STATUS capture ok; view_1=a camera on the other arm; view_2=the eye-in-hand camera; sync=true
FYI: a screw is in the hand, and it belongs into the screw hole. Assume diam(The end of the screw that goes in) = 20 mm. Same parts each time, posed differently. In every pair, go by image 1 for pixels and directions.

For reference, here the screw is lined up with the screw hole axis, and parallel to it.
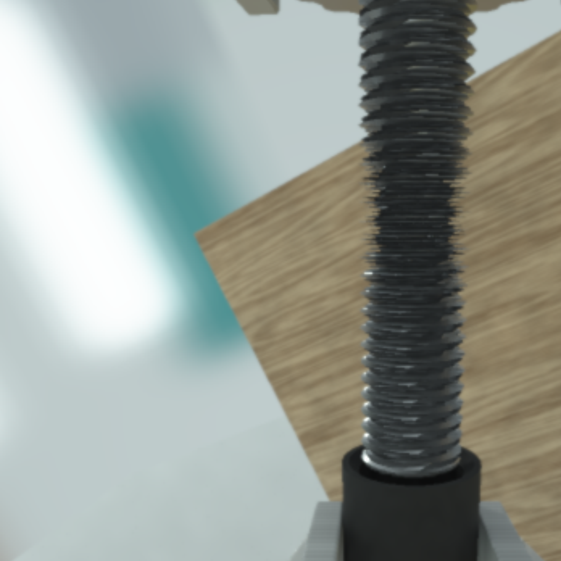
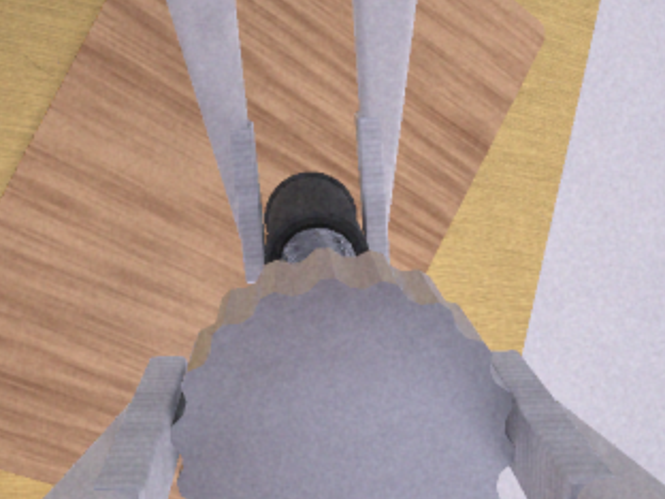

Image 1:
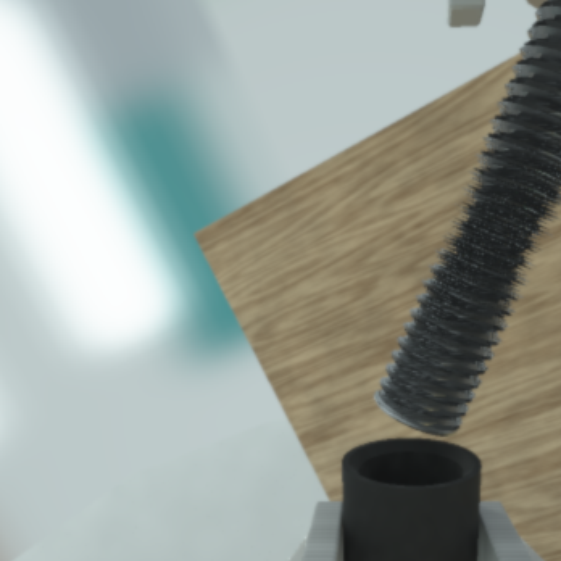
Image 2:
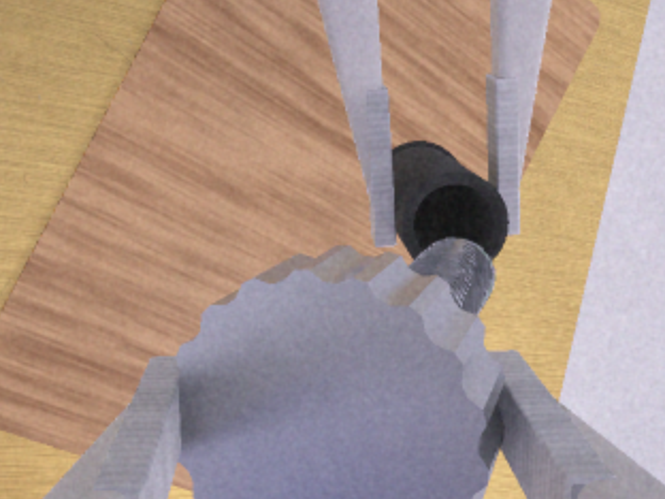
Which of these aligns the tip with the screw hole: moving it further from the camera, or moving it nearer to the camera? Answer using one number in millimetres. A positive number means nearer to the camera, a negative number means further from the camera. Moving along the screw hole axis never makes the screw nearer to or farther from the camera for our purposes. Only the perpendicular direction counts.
+11.4
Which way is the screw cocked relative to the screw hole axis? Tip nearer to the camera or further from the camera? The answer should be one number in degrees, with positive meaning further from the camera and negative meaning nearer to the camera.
+2
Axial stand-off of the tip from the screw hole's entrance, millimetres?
6.0 mm

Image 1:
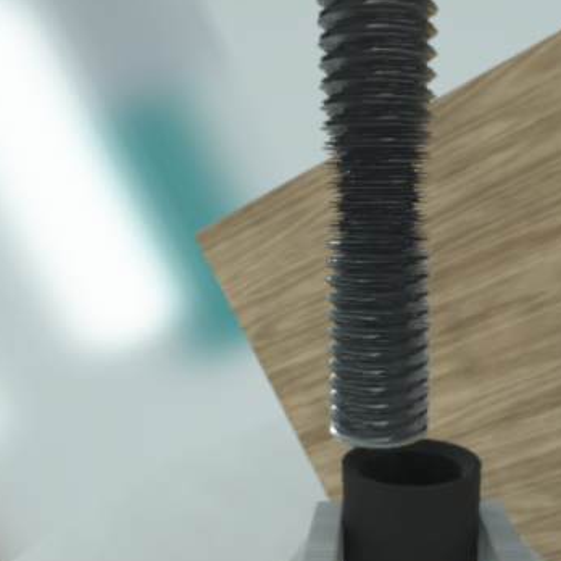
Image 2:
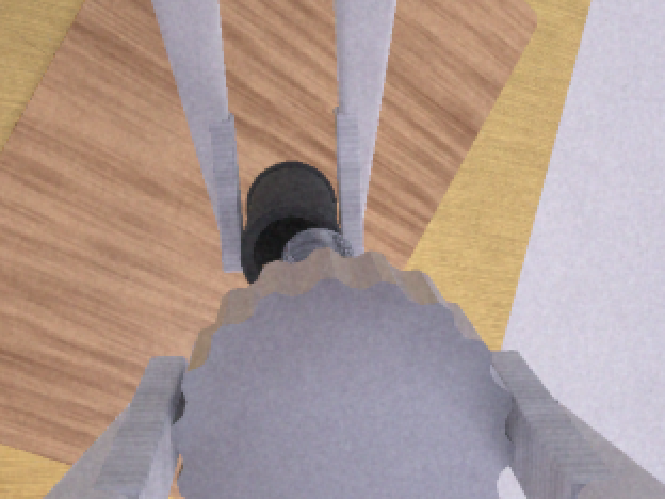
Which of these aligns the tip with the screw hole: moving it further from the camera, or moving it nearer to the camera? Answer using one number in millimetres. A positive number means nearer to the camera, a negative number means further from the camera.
+0.6
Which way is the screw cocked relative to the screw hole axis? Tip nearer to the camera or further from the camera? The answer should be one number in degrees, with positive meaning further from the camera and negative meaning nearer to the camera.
+2
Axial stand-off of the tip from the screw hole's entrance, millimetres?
5.8 mm

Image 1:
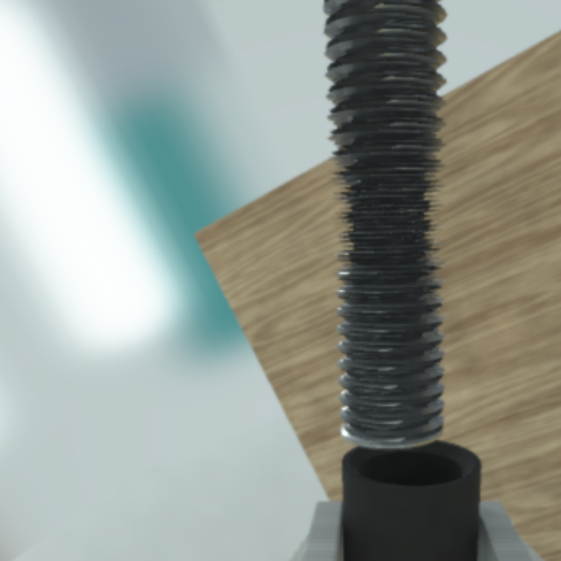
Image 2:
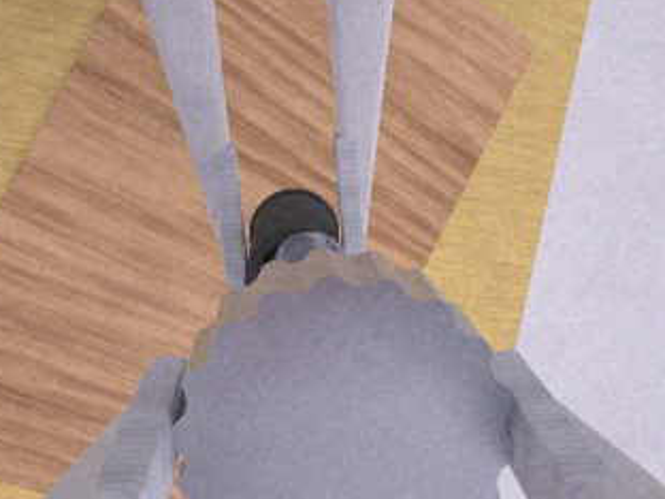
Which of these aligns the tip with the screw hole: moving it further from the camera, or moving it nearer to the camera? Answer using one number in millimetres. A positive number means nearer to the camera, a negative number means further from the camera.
-4.7
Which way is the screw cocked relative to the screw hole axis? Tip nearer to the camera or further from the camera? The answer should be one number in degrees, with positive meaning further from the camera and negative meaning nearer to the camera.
0
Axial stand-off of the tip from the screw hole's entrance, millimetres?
7.3 mm
